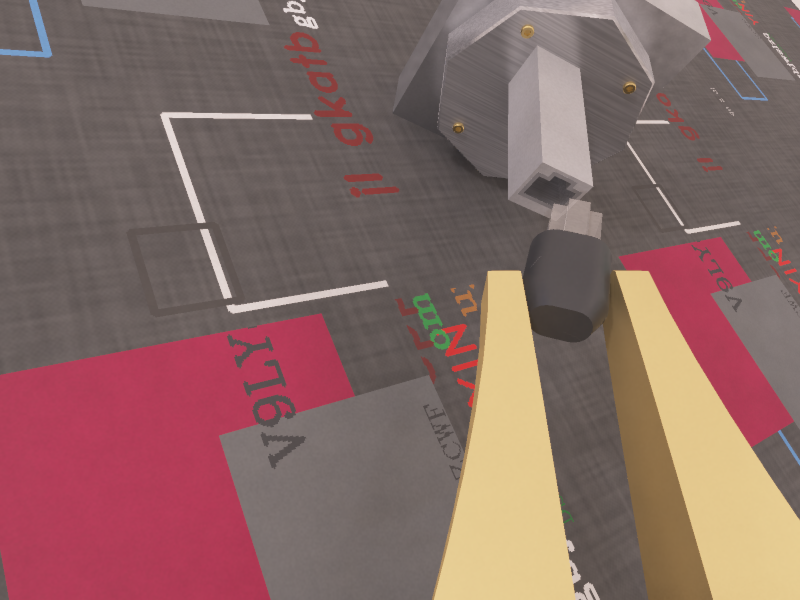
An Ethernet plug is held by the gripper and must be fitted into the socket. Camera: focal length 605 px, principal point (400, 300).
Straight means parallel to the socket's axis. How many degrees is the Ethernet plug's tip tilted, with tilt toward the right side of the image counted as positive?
7°

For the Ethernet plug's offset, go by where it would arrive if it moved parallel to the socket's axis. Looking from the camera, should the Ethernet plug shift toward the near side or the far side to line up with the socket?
Far side

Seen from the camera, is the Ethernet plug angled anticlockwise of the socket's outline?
Yes

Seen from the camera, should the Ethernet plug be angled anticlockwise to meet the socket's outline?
No

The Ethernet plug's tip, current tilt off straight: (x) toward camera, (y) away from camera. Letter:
y

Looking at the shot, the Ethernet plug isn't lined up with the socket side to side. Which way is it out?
Right
